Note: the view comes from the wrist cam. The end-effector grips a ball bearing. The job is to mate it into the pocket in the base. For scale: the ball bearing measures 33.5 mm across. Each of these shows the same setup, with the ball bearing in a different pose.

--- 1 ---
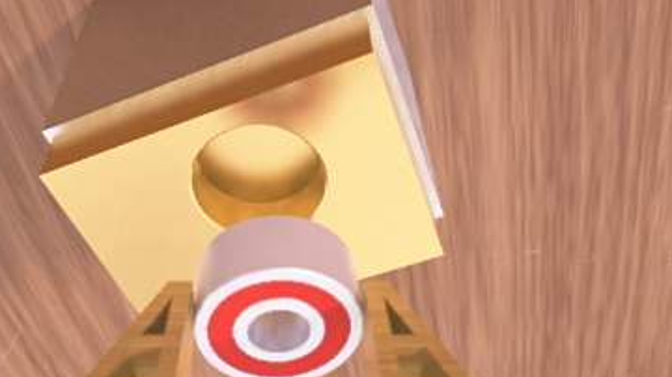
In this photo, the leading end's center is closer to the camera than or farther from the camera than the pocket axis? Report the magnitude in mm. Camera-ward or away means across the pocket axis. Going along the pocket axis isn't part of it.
Closer, 6.0 mm
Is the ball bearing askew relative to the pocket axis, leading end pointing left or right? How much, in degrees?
Left, 2 degrees
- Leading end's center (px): [275, 277]
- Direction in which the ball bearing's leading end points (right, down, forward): [-0.04, -0.72, 0.69]

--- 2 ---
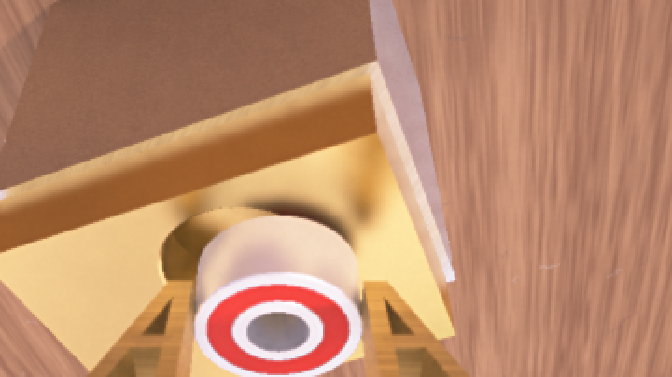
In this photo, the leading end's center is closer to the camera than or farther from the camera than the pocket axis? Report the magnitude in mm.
Closer, 1.2 mm
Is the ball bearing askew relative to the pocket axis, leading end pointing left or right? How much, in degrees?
0 degrees
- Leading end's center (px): [278, 275]
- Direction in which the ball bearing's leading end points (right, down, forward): [0.00, -0.76, 0.65]

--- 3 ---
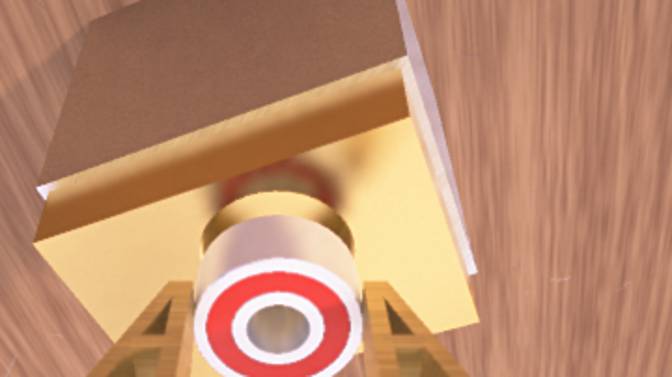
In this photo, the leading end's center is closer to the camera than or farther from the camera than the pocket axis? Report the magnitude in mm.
Closer, 3.8 mm
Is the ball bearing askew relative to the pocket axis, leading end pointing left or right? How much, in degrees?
0 degrees
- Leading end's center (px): [277, 282]
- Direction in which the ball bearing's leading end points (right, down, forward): [-0.01, -0.63, 0.78]

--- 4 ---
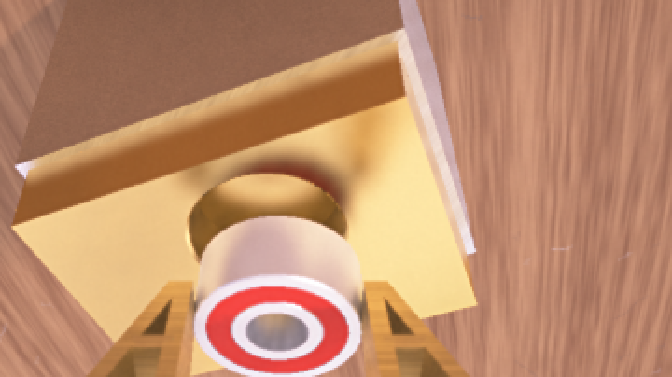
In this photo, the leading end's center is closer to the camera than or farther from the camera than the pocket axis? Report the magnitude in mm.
Farther, 1.4 mm
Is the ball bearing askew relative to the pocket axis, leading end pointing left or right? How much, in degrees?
Right, 2 degrees
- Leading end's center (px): [280, 274]
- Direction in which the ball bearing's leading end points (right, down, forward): [0.04, -0.78, 0.63]

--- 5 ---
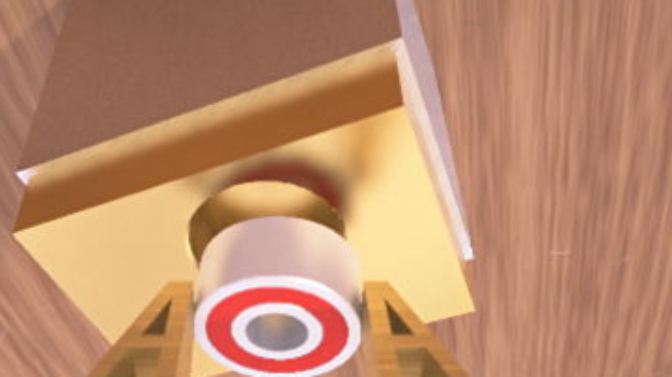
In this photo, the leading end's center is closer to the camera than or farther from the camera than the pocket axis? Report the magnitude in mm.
Closer, 0.5 mm
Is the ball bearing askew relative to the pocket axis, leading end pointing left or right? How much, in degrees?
Right, 3 degrees
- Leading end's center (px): [280, 273]
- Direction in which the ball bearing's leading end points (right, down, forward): [0.05, -0.79, 0.62]

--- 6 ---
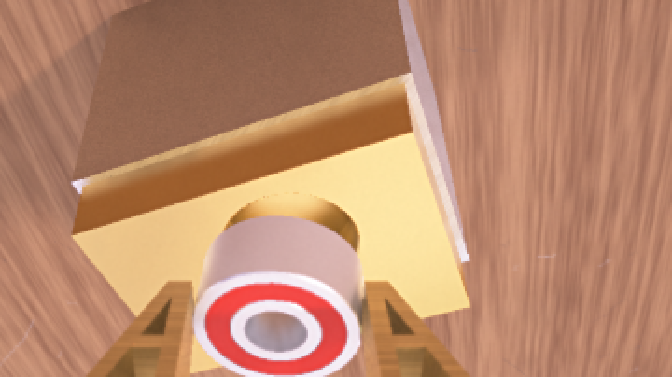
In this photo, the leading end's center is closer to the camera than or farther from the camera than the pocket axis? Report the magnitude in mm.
Closer, 20.3 mm
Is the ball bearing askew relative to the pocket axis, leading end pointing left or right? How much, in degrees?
Right, 6 degrees
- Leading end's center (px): [283, 275]
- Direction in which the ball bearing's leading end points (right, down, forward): [0.10, -0.75, 0.65]

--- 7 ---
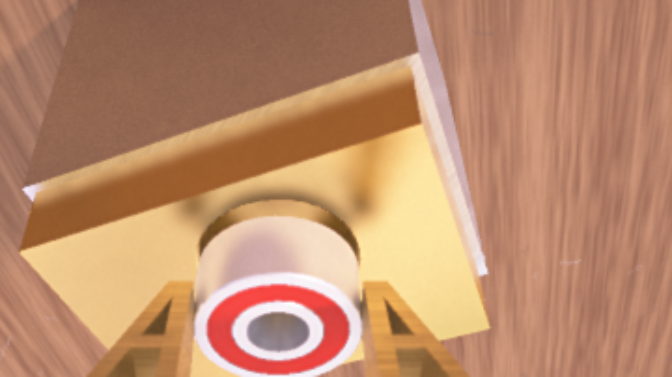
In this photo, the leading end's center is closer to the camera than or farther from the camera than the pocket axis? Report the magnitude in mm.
0.0 mm
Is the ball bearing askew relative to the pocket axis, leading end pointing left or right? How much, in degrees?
0 degrees
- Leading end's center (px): [278, 275]
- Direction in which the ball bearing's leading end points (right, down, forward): [0.00, -0.76, 0.65]

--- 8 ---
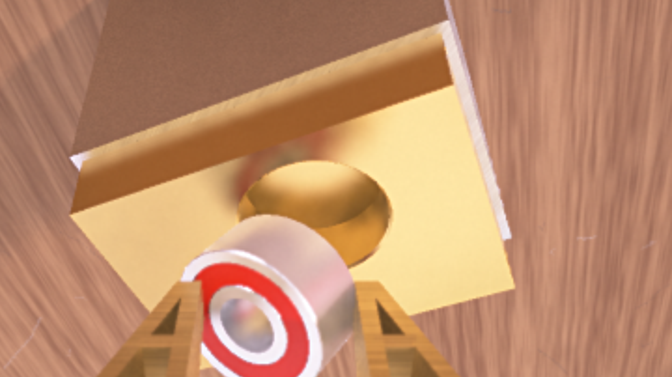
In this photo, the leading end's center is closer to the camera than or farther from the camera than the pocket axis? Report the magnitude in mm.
Farther, 0.2 mm
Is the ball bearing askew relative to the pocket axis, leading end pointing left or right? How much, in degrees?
Right, 31 degrees
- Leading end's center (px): [286, 287]
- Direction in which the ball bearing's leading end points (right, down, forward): [0.52, -0.51, 0.69]
